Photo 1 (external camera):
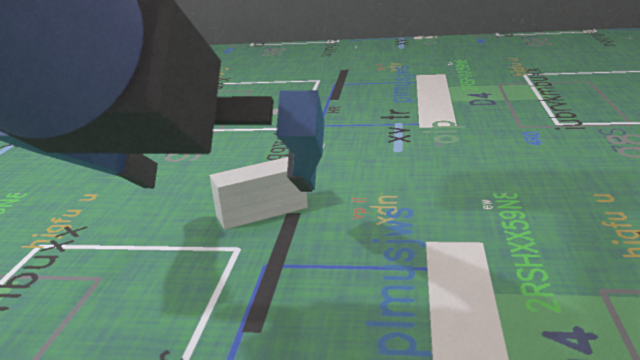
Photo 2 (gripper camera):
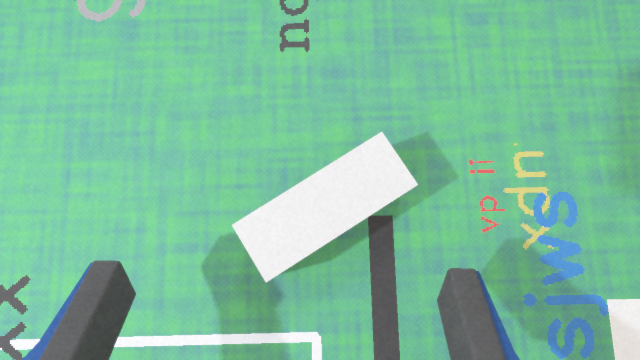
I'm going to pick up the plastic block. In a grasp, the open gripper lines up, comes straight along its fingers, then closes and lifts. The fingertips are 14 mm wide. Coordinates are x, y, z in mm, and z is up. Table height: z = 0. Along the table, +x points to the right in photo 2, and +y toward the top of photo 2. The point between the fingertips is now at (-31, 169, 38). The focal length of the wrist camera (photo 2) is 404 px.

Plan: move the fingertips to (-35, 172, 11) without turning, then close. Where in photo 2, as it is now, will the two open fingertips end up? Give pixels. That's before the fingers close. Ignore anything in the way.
(155, 264) and (410, 269)

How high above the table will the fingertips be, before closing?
11 mm

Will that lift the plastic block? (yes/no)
no

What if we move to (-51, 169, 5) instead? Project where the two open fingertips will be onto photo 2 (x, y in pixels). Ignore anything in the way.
(117, 271) and (363, 276)

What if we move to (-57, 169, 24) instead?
(72, 274) and (353, 281)
